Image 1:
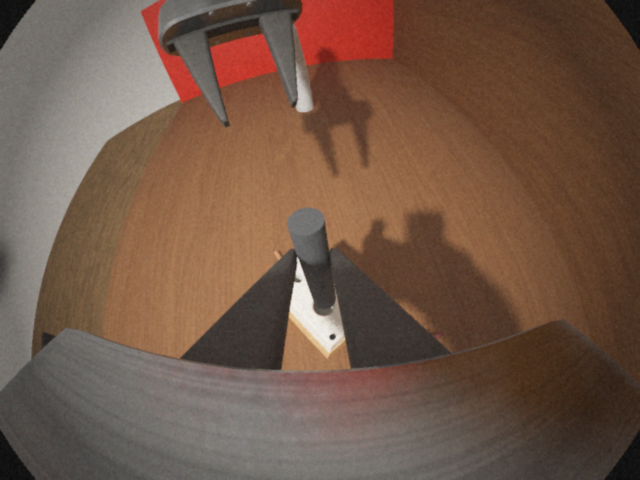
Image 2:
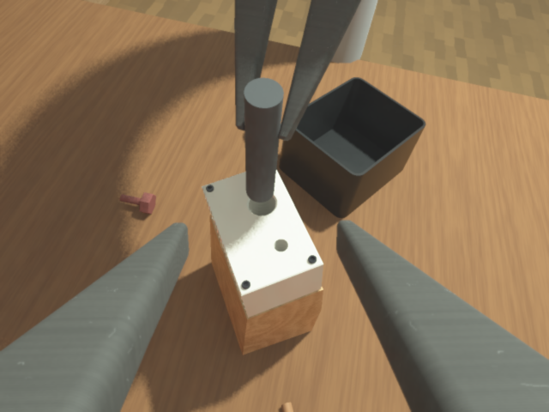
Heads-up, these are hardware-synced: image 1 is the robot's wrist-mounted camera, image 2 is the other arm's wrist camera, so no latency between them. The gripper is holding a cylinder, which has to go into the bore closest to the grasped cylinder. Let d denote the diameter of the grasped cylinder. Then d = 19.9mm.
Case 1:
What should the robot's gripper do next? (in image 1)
Swing the cylinder's tail end 8° right, pivoting on its tip. Then push it straight in.

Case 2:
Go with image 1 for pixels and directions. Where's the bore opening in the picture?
[323, 305]

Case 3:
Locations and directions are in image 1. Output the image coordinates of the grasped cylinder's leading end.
[324, 298]

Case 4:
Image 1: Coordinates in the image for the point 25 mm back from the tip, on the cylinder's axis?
[321, 285]

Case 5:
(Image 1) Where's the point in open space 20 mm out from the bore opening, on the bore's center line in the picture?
[324, 297]

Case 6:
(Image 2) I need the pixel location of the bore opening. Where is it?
[262, 203]

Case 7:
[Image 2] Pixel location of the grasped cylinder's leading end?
[260, 190]

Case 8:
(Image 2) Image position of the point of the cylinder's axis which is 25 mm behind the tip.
[260, 170]

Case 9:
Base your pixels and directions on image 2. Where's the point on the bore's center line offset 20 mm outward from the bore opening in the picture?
[259, 187]

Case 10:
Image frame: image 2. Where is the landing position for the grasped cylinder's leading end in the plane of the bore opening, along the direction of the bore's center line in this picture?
[262, 203]

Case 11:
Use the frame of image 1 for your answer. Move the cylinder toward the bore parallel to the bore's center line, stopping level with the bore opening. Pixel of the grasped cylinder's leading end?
[323, 305]
